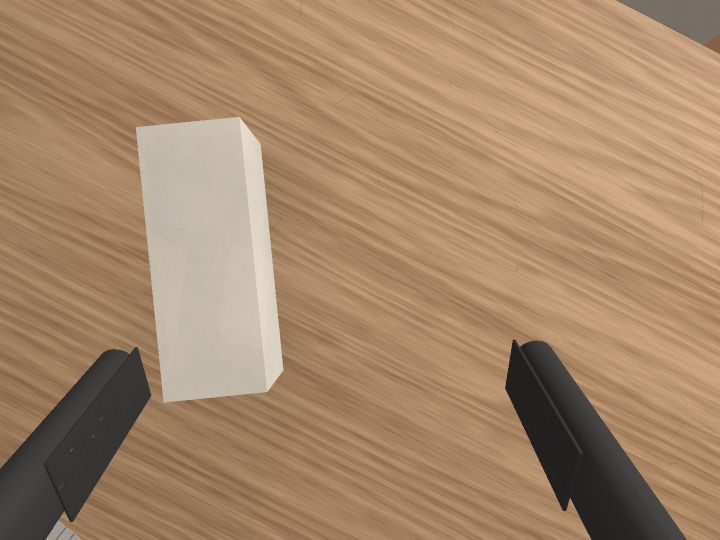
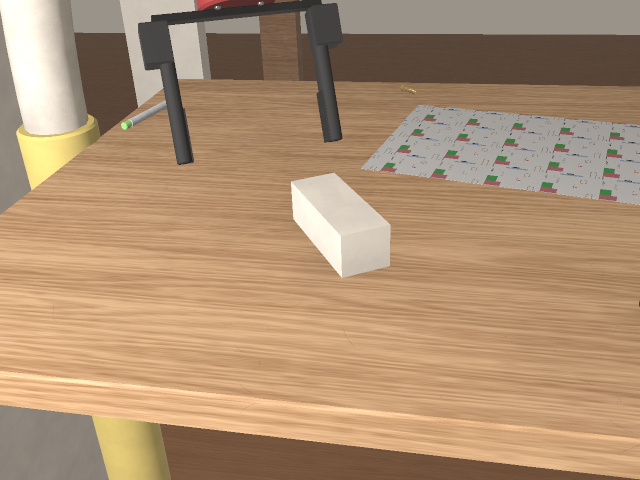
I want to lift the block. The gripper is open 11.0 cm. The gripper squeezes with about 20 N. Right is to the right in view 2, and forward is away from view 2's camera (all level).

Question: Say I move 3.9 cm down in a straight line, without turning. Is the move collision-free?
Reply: No.
